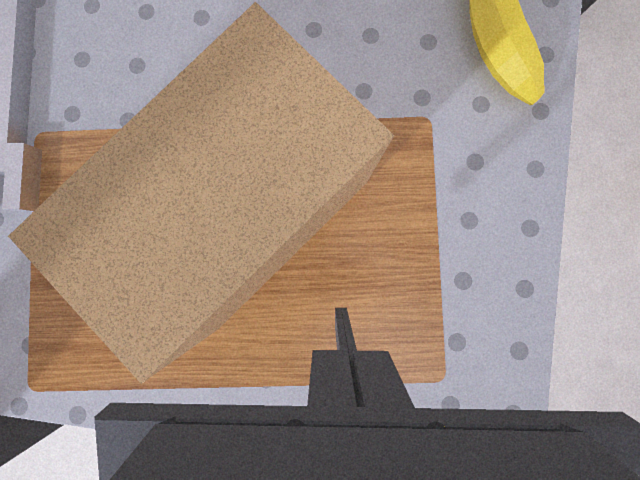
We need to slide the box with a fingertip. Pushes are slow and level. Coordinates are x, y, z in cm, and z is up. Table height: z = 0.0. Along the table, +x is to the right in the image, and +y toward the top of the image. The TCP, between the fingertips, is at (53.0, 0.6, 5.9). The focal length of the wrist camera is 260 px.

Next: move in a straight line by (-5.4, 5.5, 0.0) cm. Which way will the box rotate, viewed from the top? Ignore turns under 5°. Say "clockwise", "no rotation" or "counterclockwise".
no rotation
